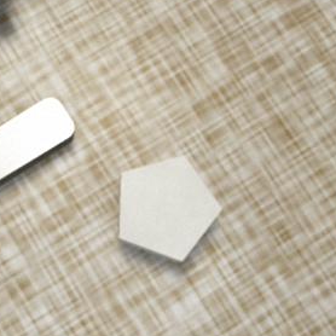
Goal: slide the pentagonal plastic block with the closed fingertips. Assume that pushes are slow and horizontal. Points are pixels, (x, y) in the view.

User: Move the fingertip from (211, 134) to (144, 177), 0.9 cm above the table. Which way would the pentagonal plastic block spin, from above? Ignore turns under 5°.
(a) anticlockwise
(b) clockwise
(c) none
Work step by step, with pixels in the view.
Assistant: In the view, it goes mostly left.
The center of mass is at (163, 209).
The push's line passes above the center of mass.
Pushing left, above the center of mass, turns it counterclockwise.
Answer: a
